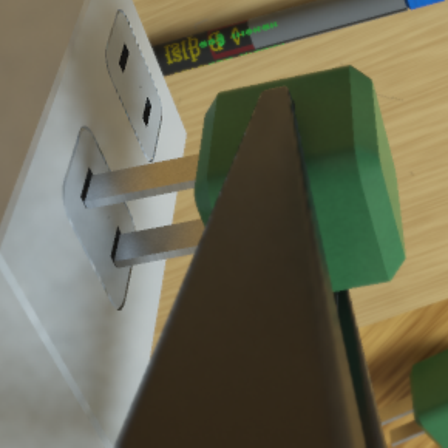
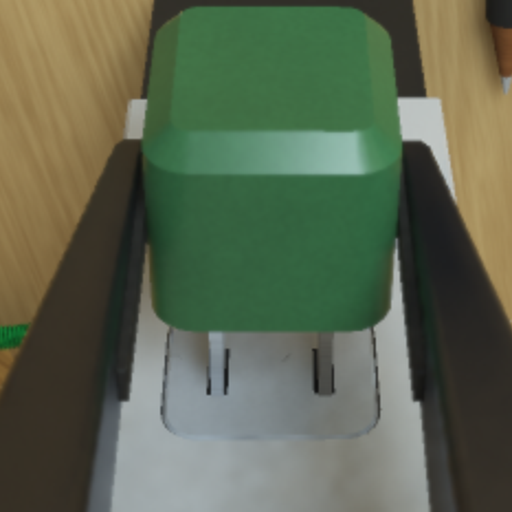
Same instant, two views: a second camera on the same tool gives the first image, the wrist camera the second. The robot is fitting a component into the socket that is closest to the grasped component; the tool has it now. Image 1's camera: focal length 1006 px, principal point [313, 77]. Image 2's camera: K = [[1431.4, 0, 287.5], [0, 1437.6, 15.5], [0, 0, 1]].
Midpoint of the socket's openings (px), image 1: [102, 217]
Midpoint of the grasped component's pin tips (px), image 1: [102, 222]
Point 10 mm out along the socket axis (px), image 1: [162, 205]
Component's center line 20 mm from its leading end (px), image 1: [225, 198]
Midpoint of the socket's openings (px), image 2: [270, 371]
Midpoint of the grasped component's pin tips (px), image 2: [271, 377]
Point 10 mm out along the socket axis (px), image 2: [270, 311]
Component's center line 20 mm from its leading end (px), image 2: [271, 253]
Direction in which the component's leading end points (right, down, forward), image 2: [-0.01, 0.83, 0.55]
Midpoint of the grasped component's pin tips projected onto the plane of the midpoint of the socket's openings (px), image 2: [271, 378]
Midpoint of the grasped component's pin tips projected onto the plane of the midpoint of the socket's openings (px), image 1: [101, 222]
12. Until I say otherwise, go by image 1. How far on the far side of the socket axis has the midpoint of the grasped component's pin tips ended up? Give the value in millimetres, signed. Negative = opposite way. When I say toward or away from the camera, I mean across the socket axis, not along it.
-0.9
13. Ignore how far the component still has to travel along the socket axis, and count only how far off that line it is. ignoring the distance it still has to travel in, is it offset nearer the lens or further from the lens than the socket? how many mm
nearer the lens, 0.9 mm
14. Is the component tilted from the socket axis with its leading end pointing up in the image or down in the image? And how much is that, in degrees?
0 deg
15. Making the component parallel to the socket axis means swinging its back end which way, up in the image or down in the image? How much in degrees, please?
0 deg
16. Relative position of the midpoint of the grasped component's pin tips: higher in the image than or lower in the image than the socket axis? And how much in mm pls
0.8 mm lower
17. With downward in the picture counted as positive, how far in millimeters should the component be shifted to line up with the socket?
-0.8 mm
